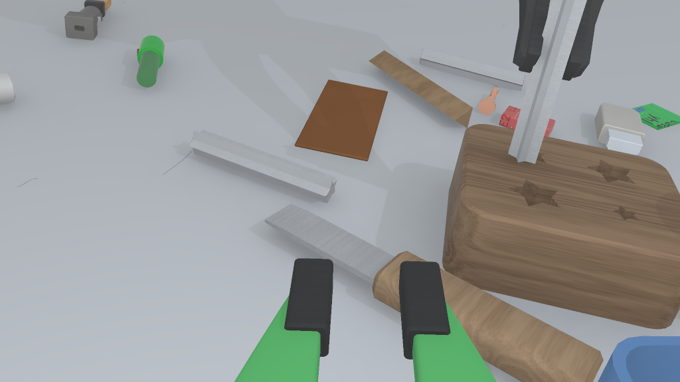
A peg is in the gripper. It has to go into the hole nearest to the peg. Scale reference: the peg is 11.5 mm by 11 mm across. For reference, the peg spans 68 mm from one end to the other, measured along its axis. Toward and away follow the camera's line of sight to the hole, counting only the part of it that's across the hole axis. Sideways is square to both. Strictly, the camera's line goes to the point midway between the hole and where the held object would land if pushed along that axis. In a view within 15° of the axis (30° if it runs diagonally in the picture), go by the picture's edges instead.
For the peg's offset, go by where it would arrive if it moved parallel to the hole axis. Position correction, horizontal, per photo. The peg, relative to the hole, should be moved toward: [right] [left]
Right
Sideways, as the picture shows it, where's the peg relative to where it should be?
Too far left
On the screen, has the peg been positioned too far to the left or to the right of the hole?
It has been positioned too far to the left.
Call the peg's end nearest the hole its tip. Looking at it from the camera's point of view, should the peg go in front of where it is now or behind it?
behind
